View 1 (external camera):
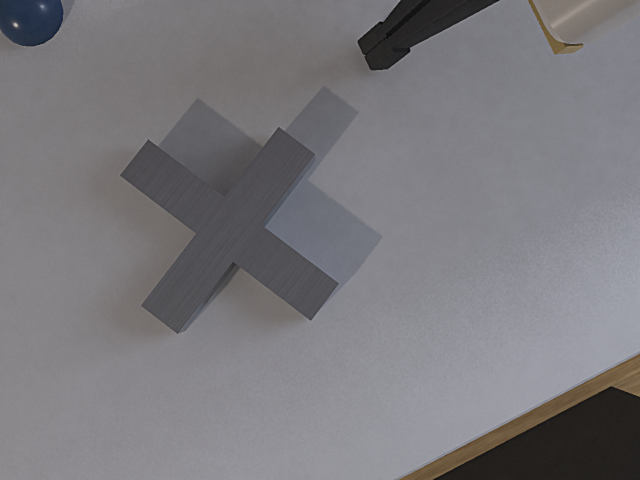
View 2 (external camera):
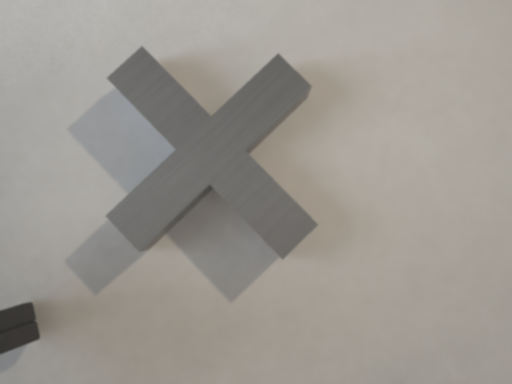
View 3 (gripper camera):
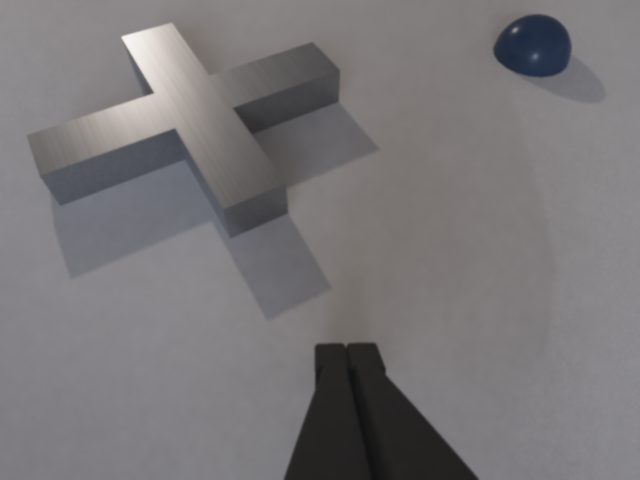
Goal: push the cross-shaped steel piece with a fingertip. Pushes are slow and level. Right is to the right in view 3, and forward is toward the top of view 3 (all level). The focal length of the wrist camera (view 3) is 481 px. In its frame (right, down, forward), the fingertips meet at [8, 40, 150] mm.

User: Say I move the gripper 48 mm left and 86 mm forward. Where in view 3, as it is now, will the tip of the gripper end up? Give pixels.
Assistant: [224, 166]

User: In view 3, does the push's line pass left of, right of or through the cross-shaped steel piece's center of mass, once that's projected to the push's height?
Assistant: Through it

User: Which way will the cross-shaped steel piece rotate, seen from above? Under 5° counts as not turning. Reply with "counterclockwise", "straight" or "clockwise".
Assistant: straight
